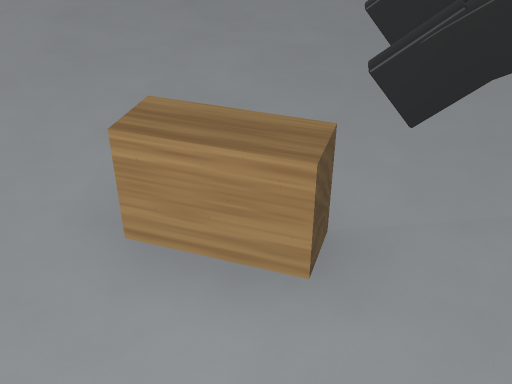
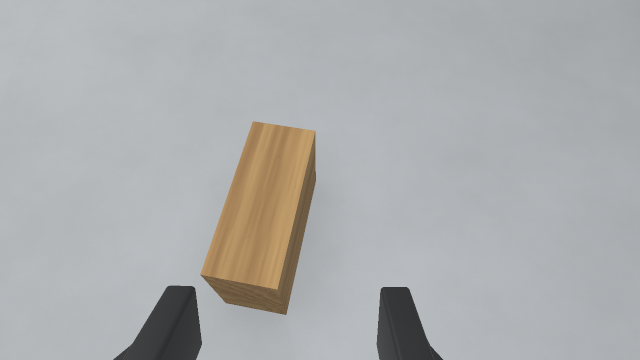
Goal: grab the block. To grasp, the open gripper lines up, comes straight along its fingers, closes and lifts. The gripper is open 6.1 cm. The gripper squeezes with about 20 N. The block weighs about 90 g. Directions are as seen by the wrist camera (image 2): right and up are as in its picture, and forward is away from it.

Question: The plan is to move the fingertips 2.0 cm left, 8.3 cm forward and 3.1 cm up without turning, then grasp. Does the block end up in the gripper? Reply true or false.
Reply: true
